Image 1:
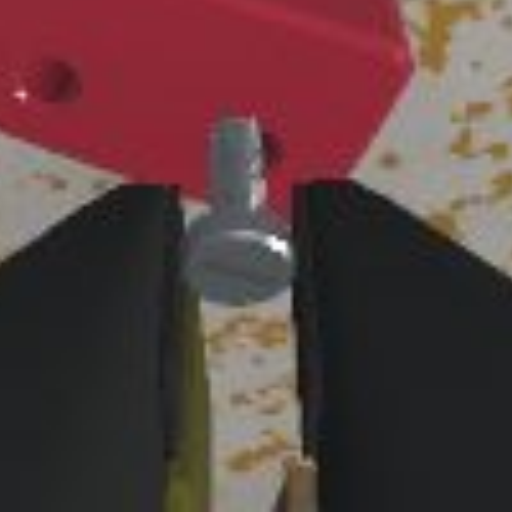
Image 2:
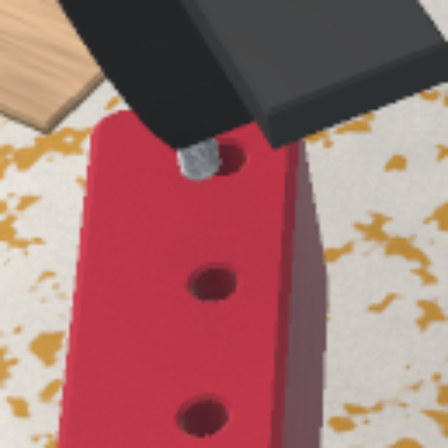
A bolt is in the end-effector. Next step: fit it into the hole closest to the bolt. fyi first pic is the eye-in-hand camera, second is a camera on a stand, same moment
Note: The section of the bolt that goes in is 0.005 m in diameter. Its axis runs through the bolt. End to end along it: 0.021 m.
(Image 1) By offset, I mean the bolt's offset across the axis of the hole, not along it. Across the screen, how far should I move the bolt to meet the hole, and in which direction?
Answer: 1.3 mm to the right
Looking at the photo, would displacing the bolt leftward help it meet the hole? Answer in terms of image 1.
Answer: No
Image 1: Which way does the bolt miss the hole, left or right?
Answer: left
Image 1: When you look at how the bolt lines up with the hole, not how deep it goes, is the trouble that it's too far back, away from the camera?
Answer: No
